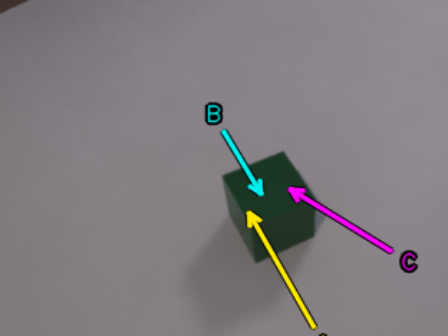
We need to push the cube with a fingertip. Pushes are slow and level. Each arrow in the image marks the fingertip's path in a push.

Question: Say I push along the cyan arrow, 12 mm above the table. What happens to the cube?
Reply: It slides along with almost no turn.
